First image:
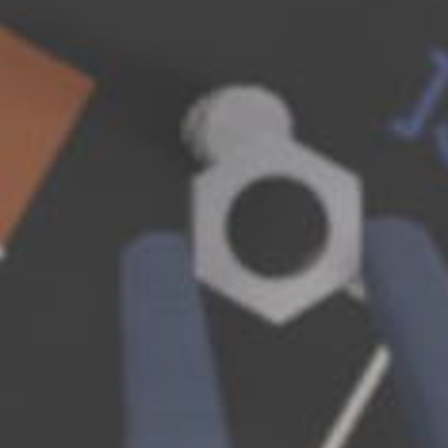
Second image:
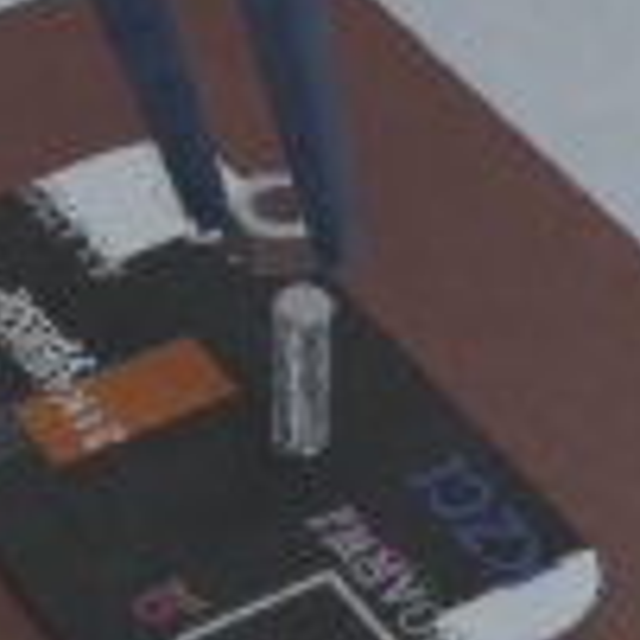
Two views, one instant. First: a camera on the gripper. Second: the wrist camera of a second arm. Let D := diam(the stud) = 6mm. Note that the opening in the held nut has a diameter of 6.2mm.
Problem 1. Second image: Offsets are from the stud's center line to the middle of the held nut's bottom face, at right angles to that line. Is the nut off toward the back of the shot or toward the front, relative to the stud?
Toward the front
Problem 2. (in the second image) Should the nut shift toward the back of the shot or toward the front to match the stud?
Toward the back
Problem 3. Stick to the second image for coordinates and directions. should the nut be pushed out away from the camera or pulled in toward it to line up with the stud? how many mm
pushed out away from the camera, 5.2 mm
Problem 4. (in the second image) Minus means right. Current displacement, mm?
2.6 mm
